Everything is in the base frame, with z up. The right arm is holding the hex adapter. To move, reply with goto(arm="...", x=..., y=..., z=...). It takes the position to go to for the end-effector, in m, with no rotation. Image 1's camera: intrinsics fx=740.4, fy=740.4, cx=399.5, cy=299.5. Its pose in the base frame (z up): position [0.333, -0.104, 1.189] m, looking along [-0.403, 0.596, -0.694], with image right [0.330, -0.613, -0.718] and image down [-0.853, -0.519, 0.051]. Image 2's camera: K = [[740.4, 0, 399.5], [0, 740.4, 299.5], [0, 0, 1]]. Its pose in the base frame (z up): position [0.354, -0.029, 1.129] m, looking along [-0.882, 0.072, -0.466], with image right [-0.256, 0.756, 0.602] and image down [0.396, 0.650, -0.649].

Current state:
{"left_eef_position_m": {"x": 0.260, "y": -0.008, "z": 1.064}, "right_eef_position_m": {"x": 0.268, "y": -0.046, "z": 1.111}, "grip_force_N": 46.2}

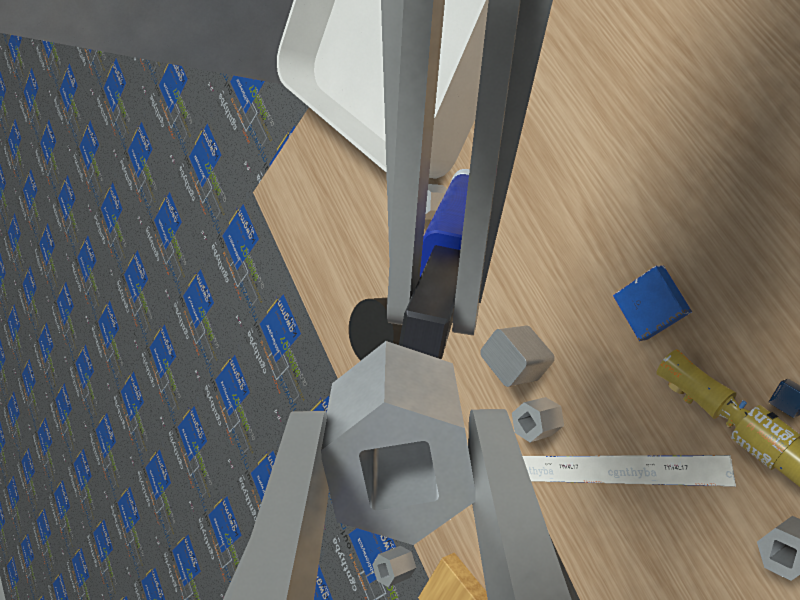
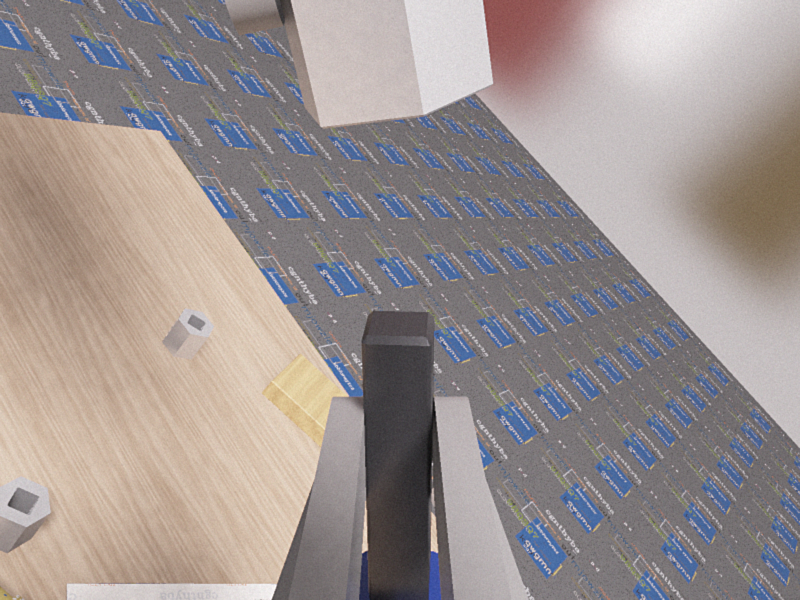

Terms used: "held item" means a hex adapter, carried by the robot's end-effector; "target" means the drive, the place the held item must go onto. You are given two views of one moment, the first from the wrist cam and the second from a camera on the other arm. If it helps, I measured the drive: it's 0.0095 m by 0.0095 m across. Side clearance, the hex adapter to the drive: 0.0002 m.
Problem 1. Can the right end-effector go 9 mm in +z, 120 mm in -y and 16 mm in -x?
goto(arm="right", x=0.252, y=-0.166, z=1.120)

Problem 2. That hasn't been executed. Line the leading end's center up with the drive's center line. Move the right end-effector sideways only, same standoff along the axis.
goto(arm="right", x=0.267, y=-0.046, z=1.111)
